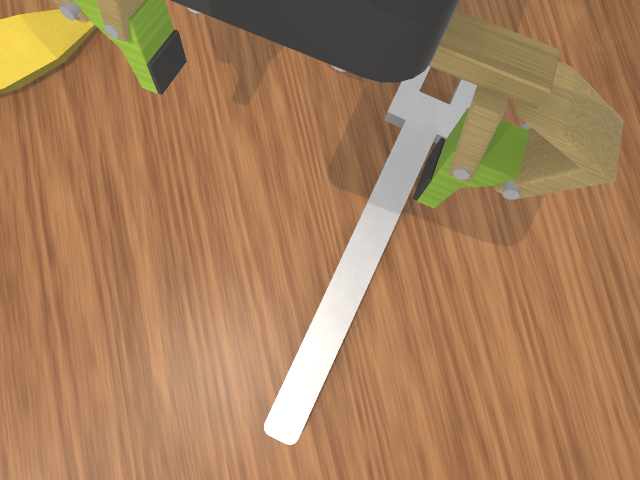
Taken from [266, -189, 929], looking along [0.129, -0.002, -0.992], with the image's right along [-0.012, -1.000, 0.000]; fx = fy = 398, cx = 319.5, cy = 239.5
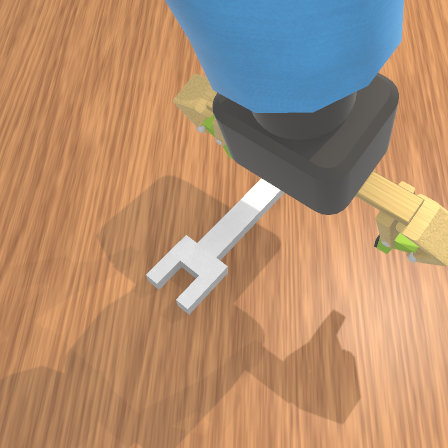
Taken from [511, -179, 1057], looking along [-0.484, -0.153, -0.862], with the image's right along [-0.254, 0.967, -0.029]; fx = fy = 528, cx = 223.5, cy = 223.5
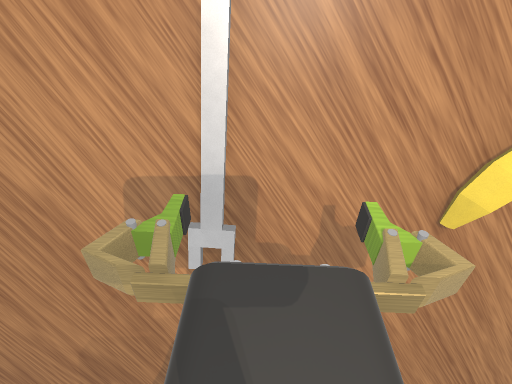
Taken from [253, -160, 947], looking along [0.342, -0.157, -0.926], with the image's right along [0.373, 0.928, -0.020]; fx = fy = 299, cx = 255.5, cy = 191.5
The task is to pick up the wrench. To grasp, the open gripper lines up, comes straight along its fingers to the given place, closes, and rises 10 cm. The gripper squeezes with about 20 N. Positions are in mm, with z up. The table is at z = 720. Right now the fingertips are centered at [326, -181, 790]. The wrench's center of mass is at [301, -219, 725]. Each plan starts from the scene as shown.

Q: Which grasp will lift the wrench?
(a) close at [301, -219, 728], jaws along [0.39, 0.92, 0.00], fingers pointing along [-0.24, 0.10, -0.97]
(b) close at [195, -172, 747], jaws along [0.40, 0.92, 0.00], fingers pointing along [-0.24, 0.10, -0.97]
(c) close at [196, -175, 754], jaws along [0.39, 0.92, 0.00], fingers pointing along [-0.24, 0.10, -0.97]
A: (a)

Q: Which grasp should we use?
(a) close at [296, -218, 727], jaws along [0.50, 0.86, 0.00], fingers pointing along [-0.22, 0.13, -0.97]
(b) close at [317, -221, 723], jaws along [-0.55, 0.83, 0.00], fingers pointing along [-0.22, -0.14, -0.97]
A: (a)

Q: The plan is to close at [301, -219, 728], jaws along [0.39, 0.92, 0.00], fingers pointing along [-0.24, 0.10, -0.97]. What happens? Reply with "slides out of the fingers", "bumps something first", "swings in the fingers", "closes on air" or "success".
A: success

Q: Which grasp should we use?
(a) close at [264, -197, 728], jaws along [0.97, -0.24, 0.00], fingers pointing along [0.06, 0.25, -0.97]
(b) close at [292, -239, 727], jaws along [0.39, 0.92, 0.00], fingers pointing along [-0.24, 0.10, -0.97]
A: (b)

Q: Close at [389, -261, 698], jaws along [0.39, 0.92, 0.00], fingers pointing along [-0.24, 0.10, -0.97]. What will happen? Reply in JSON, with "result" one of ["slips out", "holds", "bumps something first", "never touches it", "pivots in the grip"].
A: {"result": "bumps something first"}
